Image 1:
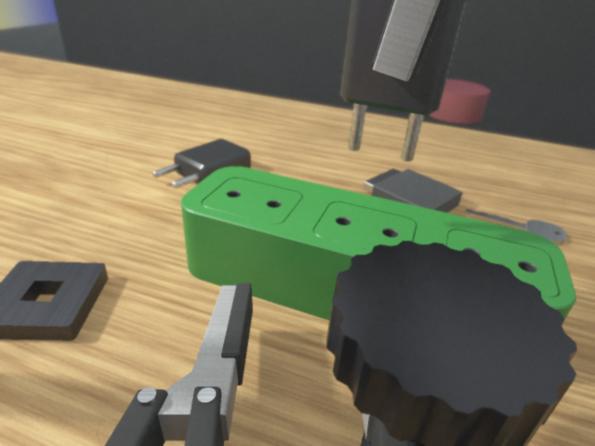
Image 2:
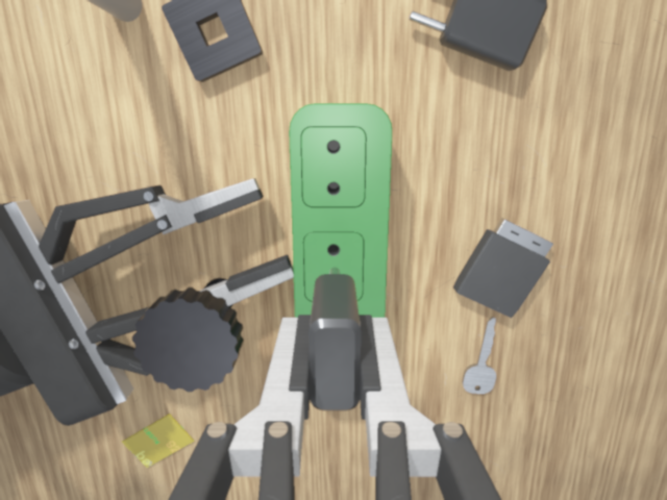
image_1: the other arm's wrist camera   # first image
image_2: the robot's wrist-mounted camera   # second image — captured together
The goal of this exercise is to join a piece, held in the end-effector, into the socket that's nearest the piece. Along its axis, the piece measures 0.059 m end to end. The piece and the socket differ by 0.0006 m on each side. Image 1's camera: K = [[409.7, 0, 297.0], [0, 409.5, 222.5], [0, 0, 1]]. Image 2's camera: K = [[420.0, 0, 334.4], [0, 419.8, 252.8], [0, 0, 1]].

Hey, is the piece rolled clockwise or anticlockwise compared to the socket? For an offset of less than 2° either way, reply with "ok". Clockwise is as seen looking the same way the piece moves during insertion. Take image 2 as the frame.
ok
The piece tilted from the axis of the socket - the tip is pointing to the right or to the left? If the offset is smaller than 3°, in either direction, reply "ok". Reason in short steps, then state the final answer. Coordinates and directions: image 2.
Tip at (334,292)
50 mm back along its center line: (334,354)
If it were straight, that would be at (334,354)
The difference has a component of 0.1 px to the right
At about 3.16 px/mm, that's 0.1 / 3.16 = 0.0 mm
Its back end leans asin(0.0 / 50) = 0° that way
Answer: ok
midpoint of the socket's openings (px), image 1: (366,226)
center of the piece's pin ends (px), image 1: (379,154)
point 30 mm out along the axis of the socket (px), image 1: (379,156)
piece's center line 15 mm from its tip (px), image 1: (387,112)
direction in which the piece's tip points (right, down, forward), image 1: [-0.06, 0.84, 0.54]
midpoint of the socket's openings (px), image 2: (333,268)
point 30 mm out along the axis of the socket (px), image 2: (333,291)
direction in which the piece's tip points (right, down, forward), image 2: [0.00, -0.31, 0.95]
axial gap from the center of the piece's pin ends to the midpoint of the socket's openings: 30.7 mm
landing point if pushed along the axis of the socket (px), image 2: (334,268)
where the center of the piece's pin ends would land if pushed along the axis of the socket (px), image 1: (366,226)
